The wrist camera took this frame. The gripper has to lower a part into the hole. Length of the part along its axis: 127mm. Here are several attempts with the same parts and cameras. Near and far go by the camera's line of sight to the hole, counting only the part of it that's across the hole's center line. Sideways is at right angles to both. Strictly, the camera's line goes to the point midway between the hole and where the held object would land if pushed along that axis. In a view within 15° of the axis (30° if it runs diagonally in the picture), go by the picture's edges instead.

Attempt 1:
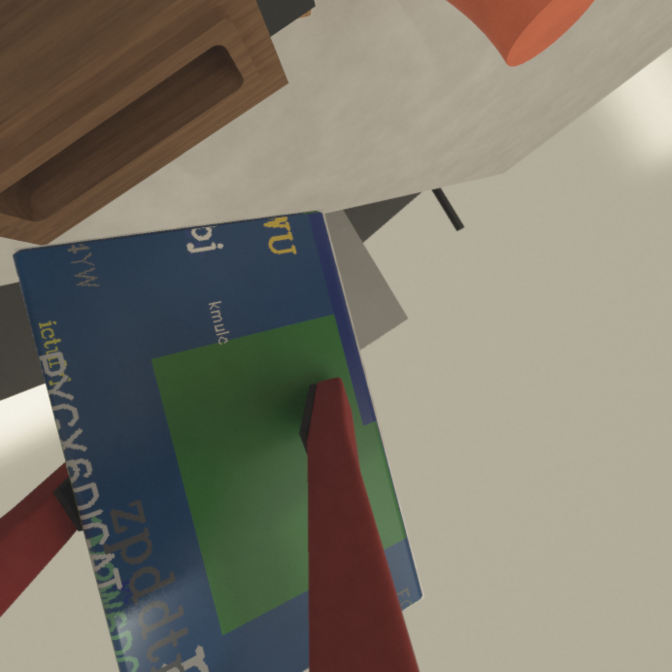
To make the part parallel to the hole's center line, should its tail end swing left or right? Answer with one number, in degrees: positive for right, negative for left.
15.2

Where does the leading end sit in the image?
x=189, y=234

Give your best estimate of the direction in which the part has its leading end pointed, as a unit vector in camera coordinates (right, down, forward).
[-0.25, -0.97, 0.01]

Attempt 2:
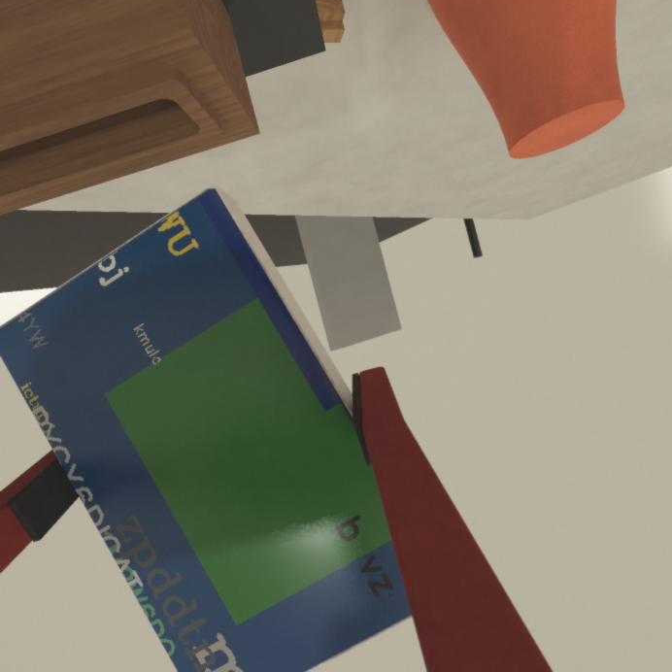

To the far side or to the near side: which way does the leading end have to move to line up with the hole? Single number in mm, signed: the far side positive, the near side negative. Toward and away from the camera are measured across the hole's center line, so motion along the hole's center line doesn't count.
-3.3

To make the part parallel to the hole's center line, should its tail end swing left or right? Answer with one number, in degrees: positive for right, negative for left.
-13.1

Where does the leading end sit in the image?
x=115, y=265

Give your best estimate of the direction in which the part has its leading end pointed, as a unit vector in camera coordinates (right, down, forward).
[-0.52, -0.85, 0.04]

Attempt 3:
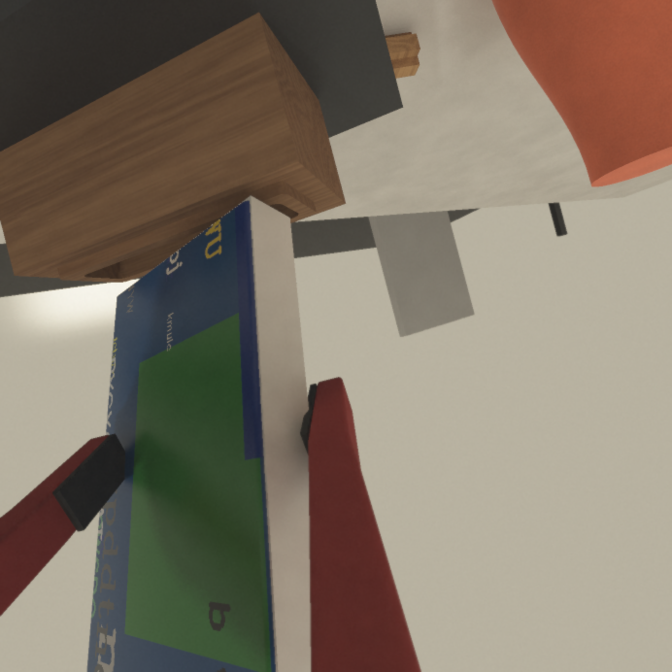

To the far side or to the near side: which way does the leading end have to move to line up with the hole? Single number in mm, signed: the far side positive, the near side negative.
3.5

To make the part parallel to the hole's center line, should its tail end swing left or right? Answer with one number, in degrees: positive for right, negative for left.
12.2

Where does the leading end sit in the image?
x=193, y=261

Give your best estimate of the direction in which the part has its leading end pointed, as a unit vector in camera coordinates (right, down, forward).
[-0.14, -0.93, 0.34]

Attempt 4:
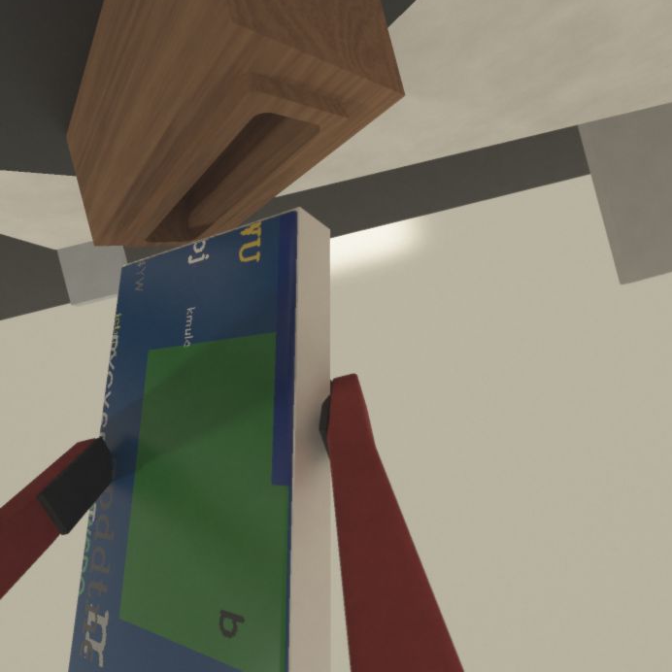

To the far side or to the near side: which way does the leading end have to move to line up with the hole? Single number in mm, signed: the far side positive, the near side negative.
-14.2

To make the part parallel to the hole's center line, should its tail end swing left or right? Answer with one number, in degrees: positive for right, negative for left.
16.6

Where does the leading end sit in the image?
x=215, y=249

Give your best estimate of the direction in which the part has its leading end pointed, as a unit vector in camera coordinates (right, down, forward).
[-0.01, -0.97, 0.23]

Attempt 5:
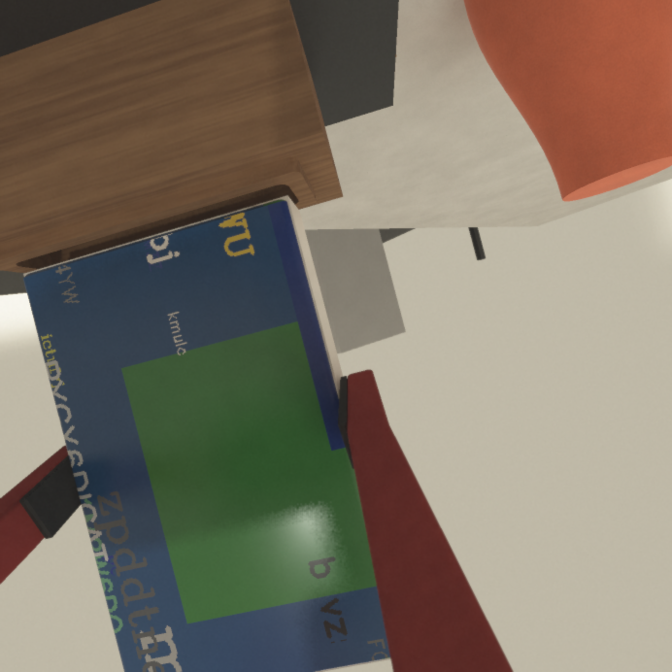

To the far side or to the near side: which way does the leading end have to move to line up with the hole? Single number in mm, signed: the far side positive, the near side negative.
0.0

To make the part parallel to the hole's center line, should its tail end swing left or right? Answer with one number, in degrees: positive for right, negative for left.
0.0

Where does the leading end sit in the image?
x=165, y=241

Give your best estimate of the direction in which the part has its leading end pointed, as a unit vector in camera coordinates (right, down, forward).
[-0.25, -0.97, 0.01]

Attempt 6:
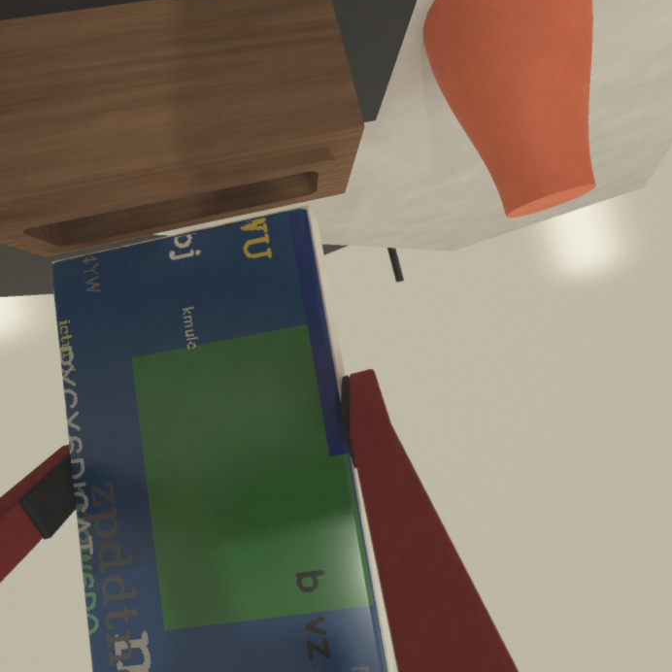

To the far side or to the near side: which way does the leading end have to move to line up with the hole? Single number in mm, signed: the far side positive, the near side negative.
-4.5

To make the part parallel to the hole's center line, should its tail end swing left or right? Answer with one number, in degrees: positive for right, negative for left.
5.9

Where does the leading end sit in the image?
x=187, y=242

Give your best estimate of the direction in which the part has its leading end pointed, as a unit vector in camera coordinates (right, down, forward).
[-0.18, -0.98, 0.10]
